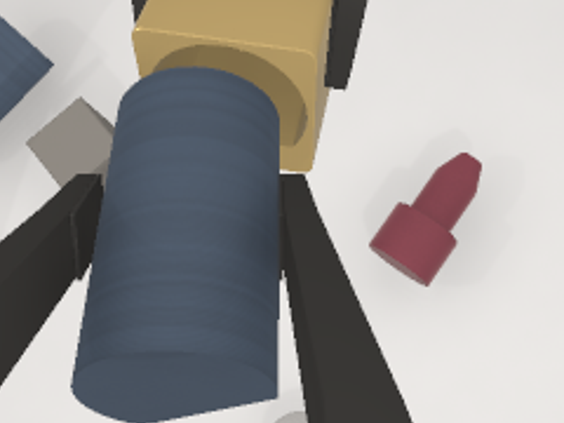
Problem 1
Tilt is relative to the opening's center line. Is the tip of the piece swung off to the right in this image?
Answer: No.
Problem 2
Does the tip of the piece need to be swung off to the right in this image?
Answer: Yes.
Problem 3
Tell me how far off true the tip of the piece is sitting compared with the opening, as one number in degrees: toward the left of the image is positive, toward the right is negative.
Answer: 11°
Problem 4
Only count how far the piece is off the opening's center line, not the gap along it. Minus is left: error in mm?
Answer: -5.0 mm
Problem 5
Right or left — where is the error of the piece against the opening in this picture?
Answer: Left
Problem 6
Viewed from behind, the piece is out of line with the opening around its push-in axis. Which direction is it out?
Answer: Counterclockwise
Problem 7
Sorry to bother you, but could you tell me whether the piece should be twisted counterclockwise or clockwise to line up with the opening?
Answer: Clockwise
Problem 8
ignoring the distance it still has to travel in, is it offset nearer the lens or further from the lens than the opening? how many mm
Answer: further from the lens, 4.8 mm
